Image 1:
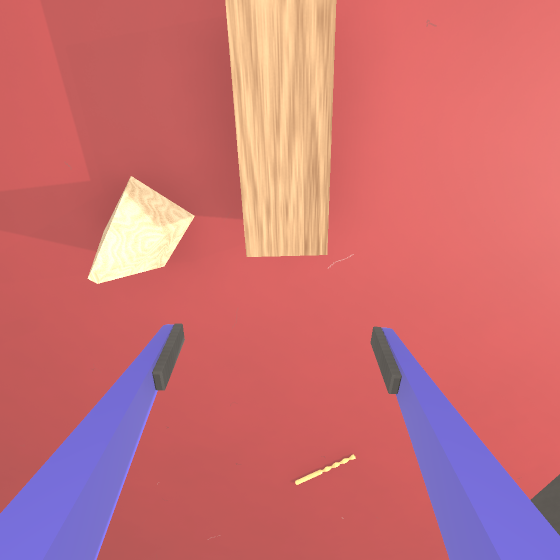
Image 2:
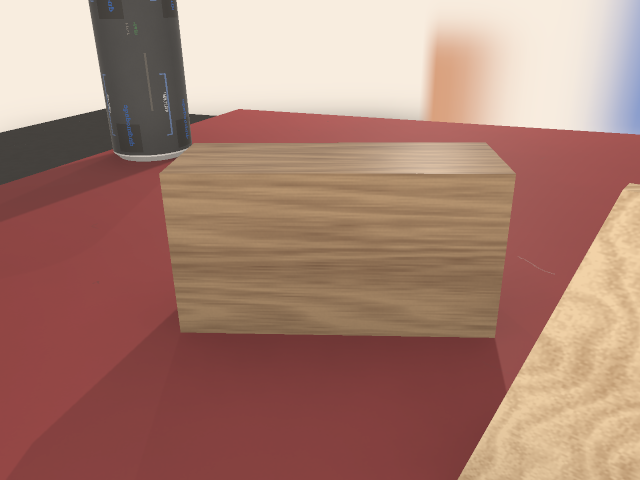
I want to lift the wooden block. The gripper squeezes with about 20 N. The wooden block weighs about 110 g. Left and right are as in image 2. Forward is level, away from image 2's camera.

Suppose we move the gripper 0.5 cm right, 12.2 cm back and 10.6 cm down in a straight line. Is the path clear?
No.
